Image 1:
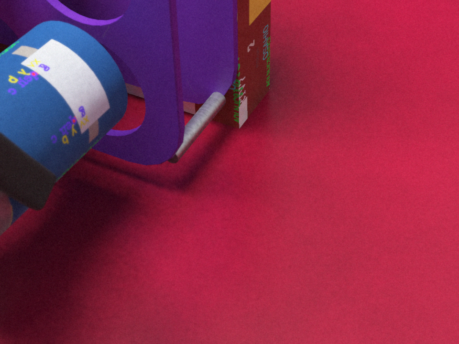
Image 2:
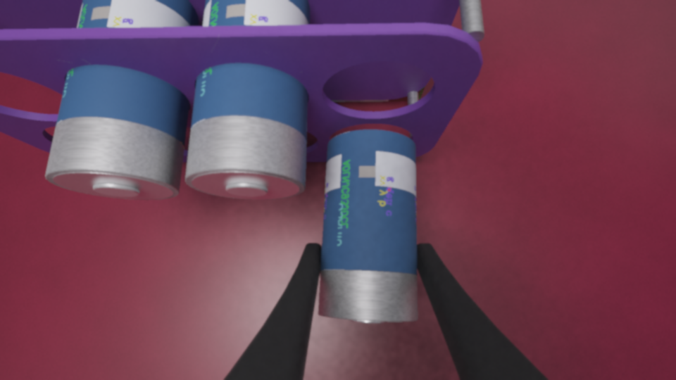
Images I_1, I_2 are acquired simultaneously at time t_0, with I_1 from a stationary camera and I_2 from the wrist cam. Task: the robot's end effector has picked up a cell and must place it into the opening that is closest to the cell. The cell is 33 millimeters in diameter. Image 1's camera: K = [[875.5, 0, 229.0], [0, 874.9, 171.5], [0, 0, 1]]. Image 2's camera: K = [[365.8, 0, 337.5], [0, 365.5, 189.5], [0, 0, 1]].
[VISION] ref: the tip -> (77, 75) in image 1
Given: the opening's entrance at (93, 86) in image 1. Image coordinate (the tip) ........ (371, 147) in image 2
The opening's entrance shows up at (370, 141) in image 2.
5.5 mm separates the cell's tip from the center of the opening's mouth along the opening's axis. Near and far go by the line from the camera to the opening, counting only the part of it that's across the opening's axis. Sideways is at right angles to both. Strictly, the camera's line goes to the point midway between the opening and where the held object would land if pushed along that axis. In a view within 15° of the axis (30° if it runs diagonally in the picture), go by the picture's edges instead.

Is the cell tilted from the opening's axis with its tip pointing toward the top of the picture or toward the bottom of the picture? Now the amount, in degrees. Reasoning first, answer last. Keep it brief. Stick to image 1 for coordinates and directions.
Tip at (77, 75)
20 mm back along its center line: (29, 116)
If it were straight, that would be at (31, 118)
The difference has a component of 3.4 px toward the top of the picture
At about 4.05 px/mm, that's 3.4 / 4.05 = 0.8 mm
Its rear end leans asin(0.8 / 20) = 2° that way, so its tip points toward the bottom of the picture
Answer: down, 2°
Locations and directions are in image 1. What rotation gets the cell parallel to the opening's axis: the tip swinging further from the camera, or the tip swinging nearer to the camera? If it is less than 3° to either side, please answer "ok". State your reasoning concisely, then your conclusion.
If it were straight, the cell would be seen about 52° from end-on
It's seen about 53° from end-on
Its rear end leans 53 - 52 = 1° further from the camera, so its tip points nearer to the camera
Answer: ok
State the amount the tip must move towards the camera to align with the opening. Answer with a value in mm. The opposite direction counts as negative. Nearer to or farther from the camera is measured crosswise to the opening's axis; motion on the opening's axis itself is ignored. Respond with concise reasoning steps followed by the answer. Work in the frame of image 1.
Image 1: tip at (77, 75), opening at (93, 86)
Image 2: tip at (371, 147), opening at (370, 141)
Let g be the gap along the axis, d the offset away from image 1's camera, and s the offset downward in image 1
s ≈ -5.2 mm
In image 1 it looks 0.8 mm out along the axis: 0.79 g + 0.62 d + 0.01 s = 0.8
In image 2 it looks 0.2 mm across the axis (right is positive): -0.7 d + 0.72 s = 0.2
Solving: g = 5.5 mm, d = -5.6 mm
Answer: -5.6
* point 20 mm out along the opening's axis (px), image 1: (50, 129)
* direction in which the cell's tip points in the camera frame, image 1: [0.50, -0.59, 0.64]
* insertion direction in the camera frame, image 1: [0.46, -0.62, 0.64]
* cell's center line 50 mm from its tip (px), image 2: (367, 283)
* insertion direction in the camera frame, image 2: [0.00, -0.97, 0.25]
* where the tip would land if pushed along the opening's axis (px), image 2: (370, 133)
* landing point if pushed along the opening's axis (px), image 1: (88, 64)
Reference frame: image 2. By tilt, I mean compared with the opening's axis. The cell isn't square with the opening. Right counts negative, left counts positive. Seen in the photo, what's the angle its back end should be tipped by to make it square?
-2°
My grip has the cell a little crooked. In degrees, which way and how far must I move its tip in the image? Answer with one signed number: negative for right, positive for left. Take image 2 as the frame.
2°
